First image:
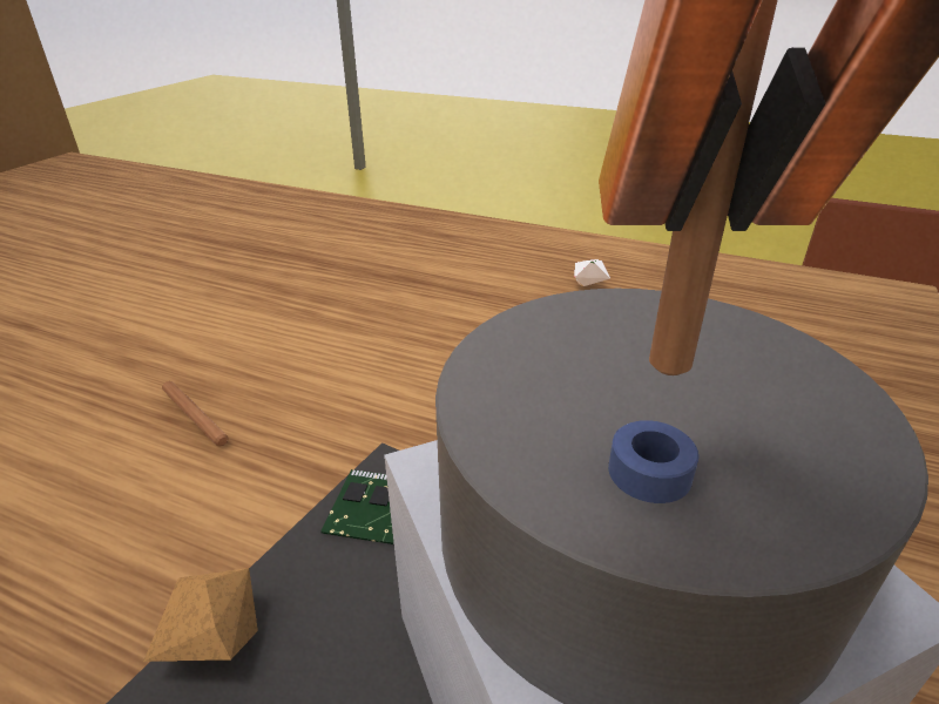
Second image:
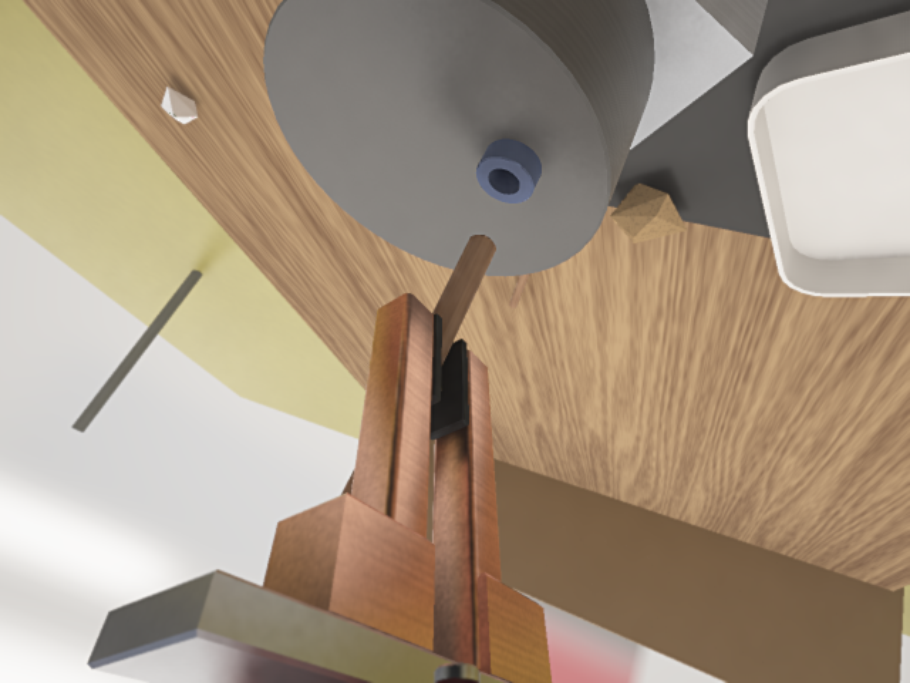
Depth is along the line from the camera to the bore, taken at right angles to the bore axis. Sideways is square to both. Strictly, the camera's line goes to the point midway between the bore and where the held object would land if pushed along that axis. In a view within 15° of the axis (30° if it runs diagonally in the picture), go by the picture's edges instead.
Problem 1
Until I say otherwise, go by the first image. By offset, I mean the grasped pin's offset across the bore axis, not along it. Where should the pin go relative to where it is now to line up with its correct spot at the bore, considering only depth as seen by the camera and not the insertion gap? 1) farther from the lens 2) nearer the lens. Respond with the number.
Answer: 1
